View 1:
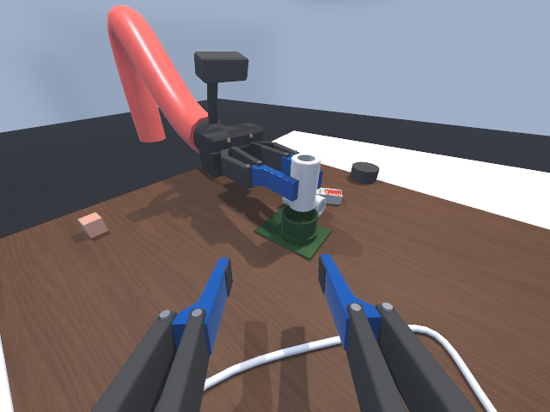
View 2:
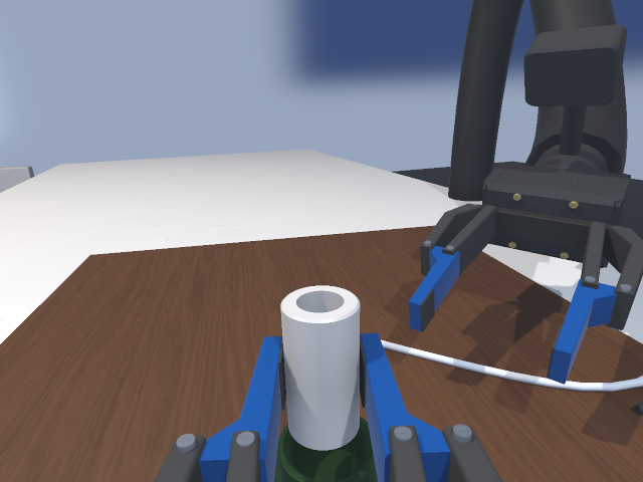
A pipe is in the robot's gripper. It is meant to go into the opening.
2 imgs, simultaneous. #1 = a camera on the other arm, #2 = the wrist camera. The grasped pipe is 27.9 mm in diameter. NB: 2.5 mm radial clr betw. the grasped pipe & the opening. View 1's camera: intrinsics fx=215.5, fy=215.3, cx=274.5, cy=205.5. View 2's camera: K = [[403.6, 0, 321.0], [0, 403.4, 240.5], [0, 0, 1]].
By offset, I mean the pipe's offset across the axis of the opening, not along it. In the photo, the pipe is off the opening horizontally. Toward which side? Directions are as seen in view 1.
The right side

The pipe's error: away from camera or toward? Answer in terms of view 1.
Away from the camera.

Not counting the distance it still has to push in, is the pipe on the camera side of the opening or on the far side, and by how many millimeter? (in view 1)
On the far side, 1.2 mm.

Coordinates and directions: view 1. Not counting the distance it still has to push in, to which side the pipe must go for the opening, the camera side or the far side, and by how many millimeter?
To the camera side, 1.2 mm.
